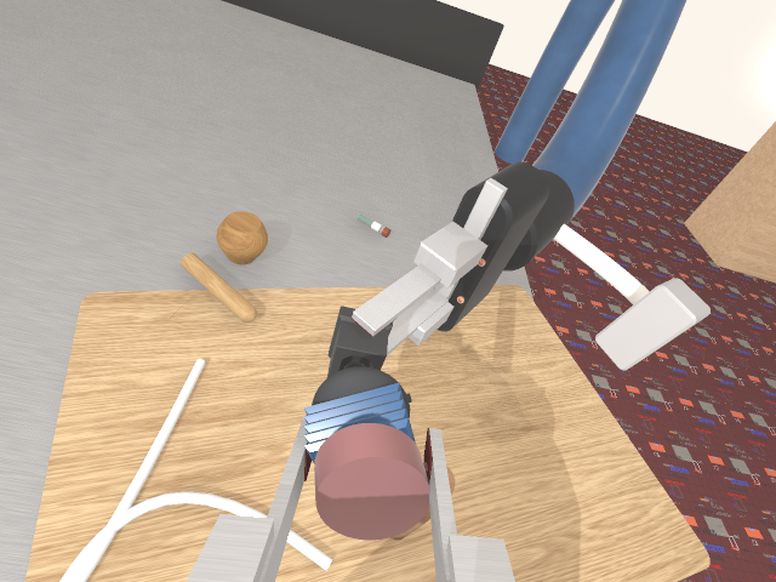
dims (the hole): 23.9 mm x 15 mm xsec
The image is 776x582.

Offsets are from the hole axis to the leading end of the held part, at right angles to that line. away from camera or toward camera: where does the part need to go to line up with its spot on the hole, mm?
away from camera, 6.6 mm

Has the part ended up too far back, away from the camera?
No

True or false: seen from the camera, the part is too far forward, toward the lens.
True

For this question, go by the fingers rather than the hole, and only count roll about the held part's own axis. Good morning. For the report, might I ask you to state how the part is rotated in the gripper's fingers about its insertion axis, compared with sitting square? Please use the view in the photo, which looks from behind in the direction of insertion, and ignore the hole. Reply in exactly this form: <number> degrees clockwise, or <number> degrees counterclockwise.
15.3 degrees counterclockwise

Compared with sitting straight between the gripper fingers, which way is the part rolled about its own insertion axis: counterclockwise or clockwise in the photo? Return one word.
counterclockwise

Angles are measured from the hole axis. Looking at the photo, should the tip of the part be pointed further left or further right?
It should be pointed further right.

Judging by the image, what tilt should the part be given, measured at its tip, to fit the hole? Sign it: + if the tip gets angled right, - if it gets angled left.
11.8°

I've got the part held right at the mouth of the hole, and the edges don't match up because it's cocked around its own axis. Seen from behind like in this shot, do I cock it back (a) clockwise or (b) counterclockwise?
a

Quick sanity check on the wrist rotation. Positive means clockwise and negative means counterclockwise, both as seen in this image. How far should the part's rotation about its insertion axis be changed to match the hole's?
24.9°

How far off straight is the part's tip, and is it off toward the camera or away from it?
10.6°, away from the camera

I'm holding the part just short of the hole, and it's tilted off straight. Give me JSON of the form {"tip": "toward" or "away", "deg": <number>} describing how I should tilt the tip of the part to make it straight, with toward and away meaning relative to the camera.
{"tip": "toward", "deg": 10.6}

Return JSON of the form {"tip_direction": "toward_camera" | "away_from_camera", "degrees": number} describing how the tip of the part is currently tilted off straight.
{"tip_direction": "away_from_camera", "degrees": 10.6}
